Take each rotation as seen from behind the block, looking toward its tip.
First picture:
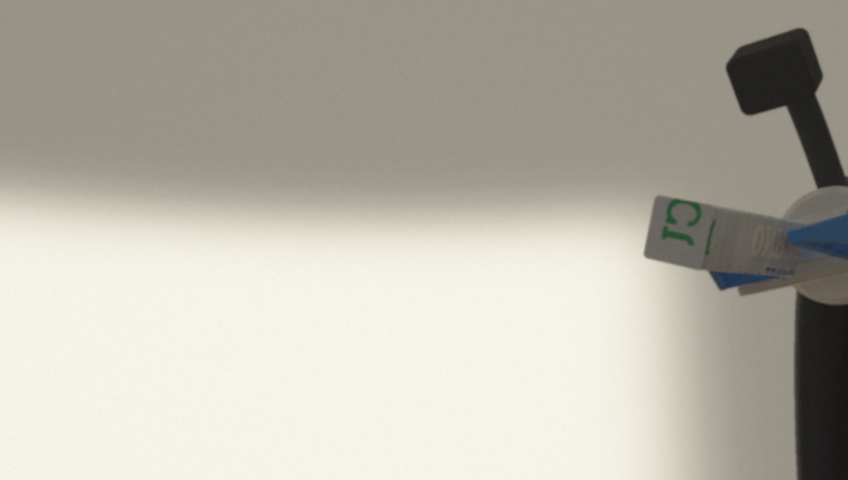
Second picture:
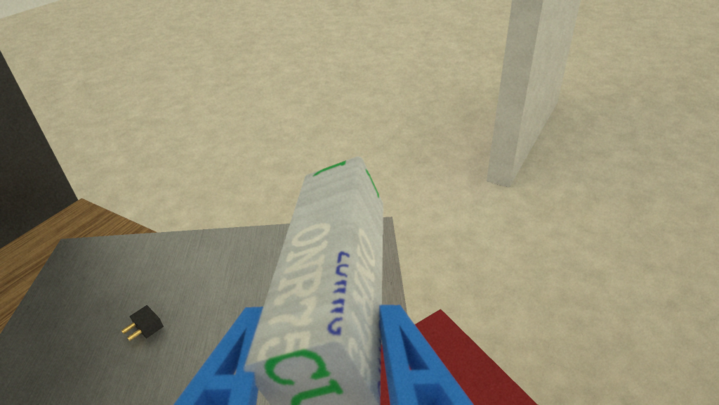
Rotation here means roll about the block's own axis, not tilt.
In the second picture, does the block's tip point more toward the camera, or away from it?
Away
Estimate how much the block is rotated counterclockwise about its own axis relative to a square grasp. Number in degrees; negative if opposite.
+25
